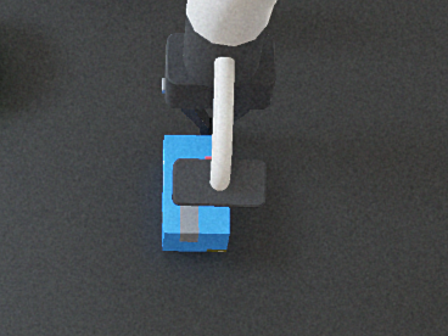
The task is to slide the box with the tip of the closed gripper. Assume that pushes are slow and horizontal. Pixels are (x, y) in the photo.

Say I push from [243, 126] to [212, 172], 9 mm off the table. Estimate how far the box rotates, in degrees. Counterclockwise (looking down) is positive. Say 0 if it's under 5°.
0
